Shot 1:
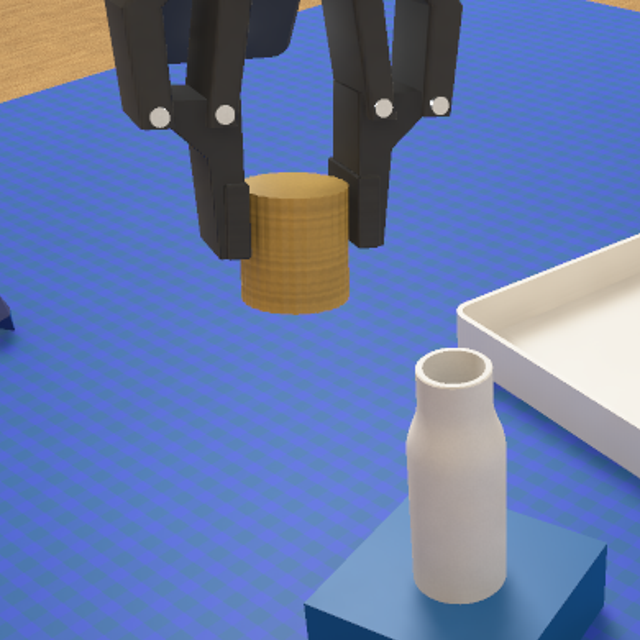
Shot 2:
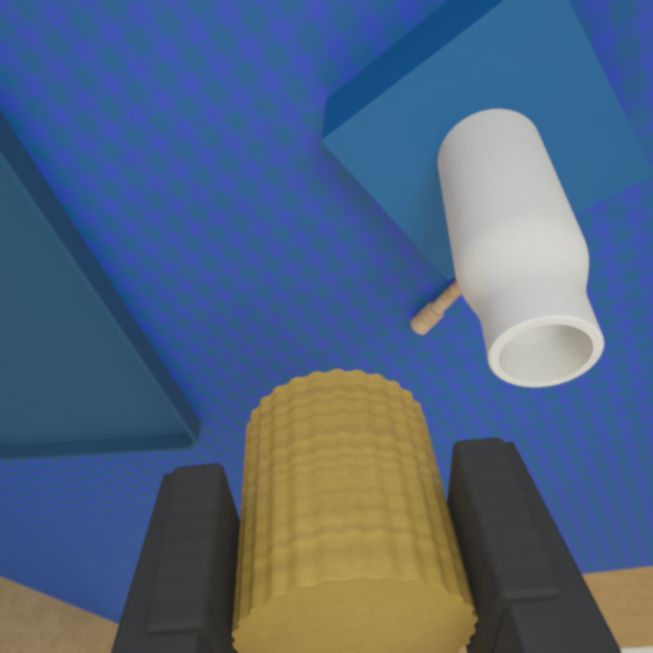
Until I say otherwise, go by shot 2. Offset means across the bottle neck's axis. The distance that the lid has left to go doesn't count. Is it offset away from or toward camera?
Toward

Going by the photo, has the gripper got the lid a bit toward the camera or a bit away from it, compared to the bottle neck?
A bit toward the camera, 18 mm.

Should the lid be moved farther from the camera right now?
Yes

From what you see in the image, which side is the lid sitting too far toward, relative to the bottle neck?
The left

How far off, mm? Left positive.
37 mm

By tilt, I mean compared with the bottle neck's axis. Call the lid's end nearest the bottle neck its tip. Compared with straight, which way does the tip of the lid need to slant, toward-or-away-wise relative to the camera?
Toward the camera

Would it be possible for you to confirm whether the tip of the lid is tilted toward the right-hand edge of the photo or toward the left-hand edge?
It is tilted toward the left-hand edge.

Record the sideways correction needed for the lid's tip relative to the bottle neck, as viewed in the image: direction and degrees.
Right, 8°
